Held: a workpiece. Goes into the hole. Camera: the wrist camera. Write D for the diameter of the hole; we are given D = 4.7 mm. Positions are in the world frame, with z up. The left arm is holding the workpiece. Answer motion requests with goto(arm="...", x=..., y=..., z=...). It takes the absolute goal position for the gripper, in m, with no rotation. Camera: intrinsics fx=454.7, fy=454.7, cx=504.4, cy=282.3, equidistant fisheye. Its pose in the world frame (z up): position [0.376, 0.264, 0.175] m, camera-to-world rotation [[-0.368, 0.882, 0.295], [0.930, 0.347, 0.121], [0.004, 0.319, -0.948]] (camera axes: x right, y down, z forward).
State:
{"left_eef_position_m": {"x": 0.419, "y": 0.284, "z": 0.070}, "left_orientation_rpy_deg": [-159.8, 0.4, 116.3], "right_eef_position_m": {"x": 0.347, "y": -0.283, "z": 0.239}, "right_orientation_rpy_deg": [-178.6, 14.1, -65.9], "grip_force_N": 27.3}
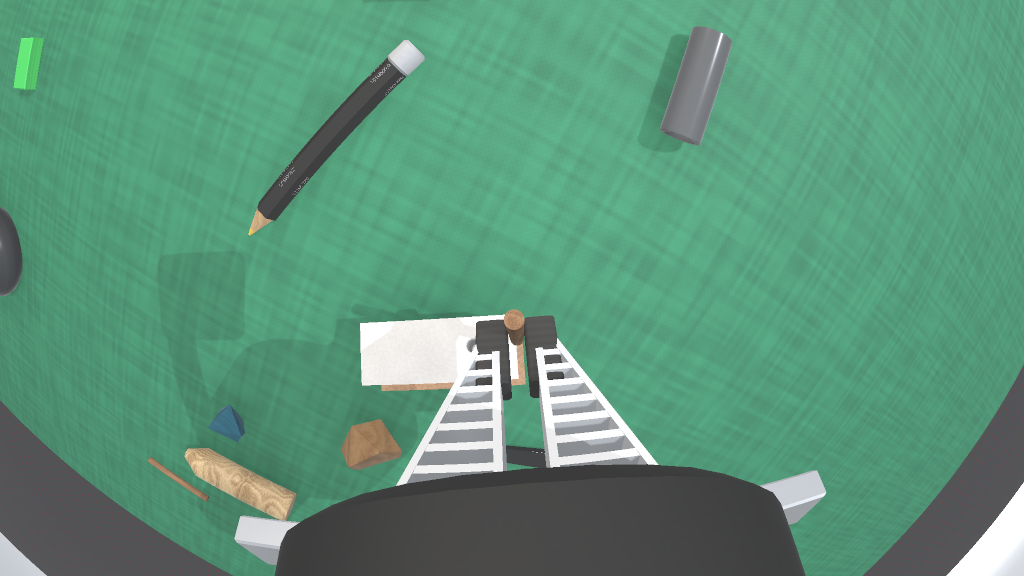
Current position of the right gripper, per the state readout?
{"x": 0.347, "y": -0.283, "z": 0.239}
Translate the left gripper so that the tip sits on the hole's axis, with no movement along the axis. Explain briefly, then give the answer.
Now at {"x": 0.419, "y": 0.284, "z": 0.070}
Move by {"x": 0.007, "y": -0.014, "z": 0.000}
x: 0.419 + 0.007 = 0.426
y: 0.284 - 0.014 = 0.270
z: 0.070 + 0.000 = 0.070
Answer: goto(arm="left", x=0.426, y=0.270, z=0.070)
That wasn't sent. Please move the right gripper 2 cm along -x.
goto(arm="right", x=0.327, y=-0.283, z=0.239)
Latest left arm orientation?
[-159.8, 0.4, 116.3]
